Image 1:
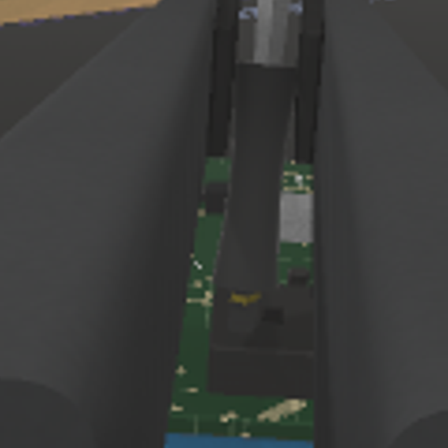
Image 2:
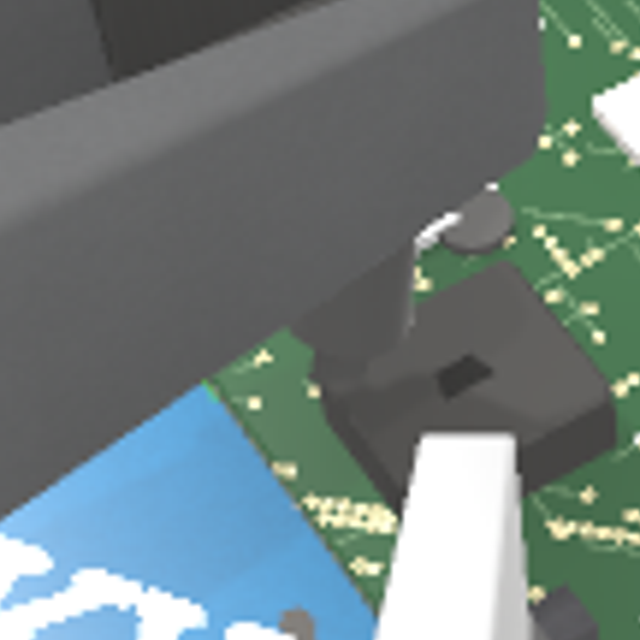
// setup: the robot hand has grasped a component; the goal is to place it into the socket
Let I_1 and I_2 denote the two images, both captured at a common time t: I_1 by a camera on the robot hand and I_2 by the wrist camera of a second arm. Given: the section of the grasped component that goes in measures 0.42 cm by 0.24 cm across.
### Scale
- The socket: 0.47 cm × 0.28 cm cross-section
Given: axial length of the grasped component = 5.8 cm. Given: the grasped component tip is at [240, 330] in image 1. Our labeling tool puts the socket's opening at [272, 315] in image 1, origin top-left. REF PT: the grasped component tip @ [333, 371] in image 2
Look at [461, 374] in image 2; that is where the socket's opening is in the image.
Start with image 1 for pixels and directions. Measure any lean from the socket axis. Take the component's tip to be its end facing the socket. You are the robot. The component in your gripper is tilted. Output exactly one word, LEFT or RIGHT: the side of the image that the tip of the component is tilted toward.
LEFT
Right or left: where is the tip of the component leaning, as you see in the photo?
left
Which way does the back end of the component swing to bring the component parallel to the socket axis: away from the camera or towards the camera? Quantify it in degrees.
18 deg towards
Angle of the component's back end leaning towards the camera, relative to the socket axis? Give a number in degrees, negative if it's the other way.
-18
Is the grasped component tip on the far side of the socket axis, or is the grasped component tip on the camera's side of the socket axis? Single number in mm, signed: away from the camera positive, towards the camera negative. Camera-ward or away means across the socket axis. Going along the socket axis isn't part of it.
-8.5
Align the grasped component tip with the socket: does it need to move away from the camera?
yes
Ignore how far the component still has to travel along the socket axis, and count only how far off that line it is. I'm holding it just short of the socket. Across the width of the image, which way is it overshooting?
To the left.
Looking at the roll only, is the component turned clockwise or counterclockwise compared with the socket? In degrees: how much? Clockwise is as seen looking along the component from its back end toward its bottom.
Can't tell exactly from this view: probably between 37 deg clockwise and 8 deg clockwise. A closer look or another angle would help.
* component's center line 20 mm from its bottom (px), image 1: [256, 174]
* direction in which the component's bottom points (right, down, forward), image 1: [-0.10, 0.99, 0.03]
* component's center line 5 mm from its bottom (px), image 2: [344, 325]
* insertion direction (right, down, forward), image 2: [0.00, 0.52, 0.85]
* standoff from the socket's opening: 2.3 mm
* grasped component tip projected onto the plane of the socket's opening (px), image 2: [338, 389]
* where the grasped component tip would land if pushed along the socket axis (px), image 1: [239, 346]
